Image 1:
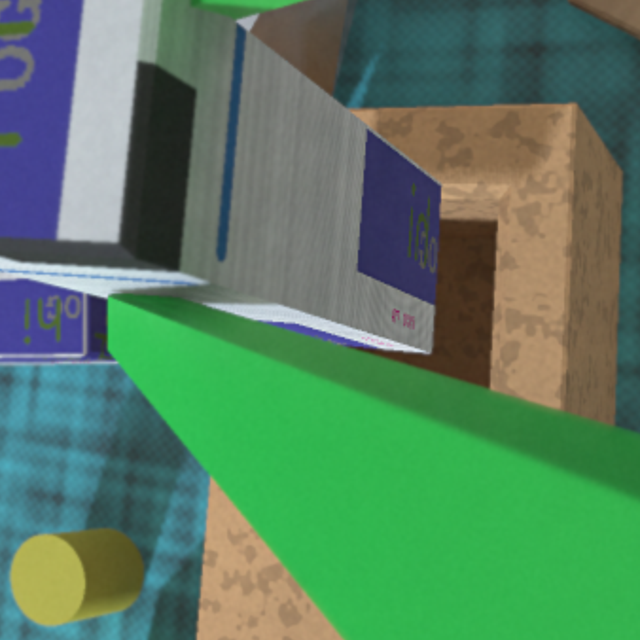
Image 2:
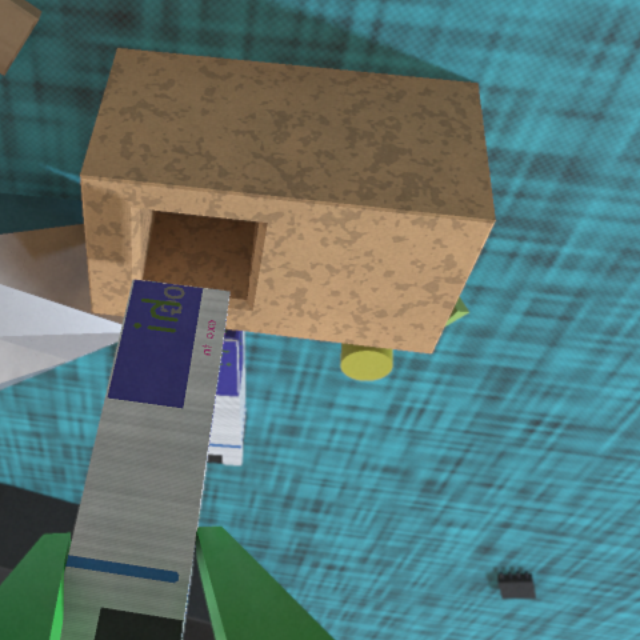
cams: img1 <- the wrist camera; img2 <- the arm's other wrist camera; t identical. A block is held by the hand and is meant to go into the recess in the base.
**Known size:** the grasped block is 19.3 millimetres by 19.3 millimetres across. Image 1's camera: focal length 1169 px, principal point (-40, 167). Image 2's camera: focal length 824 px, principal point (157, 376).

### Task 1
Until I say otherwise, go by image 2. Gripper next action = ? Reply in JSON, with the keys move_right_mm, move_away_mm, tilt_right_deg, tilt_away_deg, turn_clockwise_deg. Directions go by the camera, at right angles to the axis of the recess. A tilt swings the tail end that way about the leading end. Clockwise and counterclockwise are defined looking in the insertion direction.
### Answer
{"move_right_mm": 1.5, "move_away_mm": -0.1, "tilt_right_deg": 1, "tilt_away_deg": 0, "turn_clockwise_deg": 0}
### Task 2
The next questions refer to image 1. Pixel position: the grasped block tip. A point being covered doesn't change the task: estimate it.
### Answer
(353, 264)
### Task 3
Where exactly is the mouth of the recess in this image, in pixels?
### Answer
(387, 290)
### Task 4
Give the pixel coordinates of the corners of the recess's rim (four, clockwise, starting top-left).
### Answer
(300, 193), (496, 197), (486, 399), (287, 376)
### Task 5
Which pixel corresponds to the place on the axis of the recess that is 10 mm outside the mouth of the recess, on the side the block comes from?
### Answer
(364, 280)
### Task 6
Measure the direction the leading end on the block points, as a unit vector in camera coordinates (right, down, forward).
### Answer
[0.58, 0.21, 0.79]
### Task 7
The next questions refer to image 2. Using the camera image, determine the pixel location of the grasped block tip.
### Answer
(180, 313)
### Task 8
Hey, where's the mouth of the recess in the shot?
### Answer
(195, 262)
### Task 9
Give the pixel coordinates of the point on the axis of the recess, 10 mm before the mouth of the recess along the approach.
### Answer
(189, 297)
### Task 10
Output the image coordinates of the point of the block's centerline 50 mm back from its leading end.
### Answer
(139, 536)
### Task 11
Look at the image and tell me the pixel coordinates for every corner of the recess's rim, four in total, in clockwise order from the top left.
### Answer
(138, 214), (258, 227), (246, 305), (139, 292)
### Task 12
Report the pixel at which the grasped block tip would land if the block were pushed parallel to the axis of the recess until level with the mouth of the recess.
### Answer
(188, 261)
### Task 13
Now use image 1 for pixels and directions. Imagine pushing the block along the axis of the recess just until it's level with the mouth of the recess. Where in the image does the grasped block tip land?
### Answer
(388, 278)
